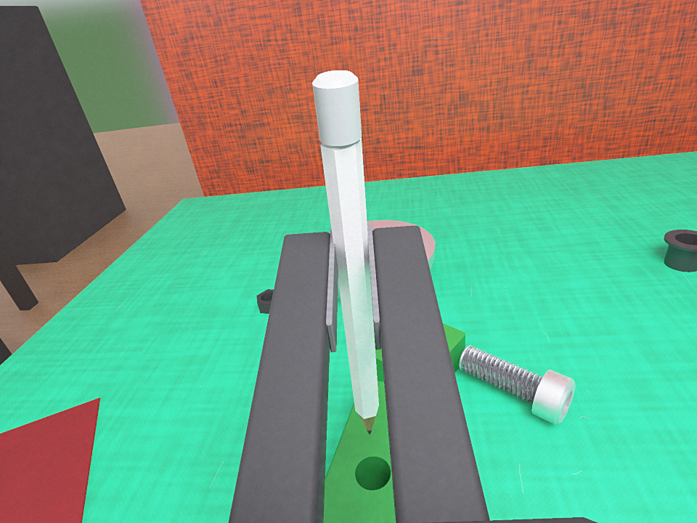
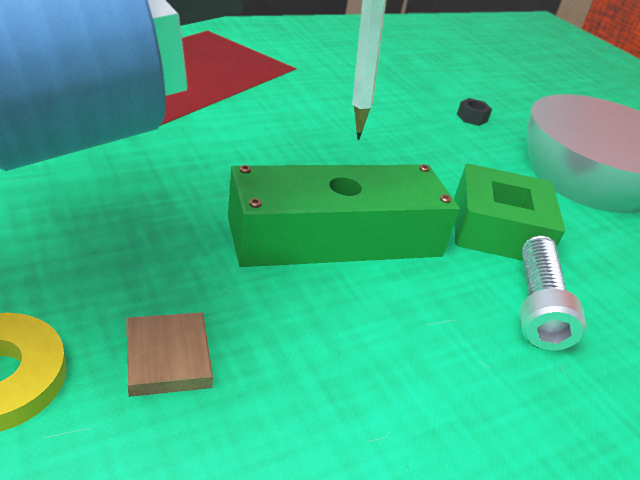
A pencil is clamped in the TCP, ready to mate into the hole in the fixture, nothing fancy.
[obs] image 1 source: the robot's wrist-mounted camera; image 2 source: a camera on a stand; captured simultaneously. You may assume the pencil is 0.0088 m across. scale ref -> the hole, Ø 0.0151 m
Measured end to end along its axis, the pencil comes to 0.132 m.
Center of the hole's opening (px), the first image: (372, 472)
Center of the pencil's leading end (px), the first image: (369, 433)
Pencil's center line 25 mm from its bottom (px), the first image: (366, 396)
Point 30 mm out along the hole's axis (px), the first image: (364, 425)
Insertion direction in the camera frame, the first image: [0.13, 0.85, 0.50]
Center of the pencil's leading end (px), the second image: (358, 139)
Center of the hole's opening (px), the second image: (345, 186)
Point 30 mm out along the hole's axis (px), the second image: (358, 127)
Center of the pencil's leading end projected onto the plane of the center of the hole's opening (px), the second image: (348, 187)
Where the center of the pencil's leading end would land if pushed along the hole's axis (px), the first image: (375, 471)
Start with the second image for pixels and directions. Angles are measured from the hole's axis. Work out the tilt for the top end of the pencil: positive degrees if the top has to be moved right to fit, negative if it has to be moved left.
+5°
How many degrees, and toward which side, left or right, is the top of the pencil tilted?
5 degrees, left
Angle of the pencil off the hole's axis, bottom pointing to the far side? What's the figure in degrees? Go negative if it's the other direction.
8
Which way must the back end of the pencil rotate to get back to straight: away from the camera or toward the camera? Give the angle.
Away from the camera, 8°
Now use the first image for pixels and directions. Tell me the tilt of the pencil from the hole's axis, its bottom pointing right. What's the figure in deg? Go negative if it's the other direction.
-2
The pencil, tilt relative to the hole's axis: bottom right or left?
Left
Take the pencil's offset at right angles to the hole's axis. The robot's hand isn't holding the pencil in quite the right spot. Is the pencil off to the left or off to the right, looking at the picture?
It's off to the right.
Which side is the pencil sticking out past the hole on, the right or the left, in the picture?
right
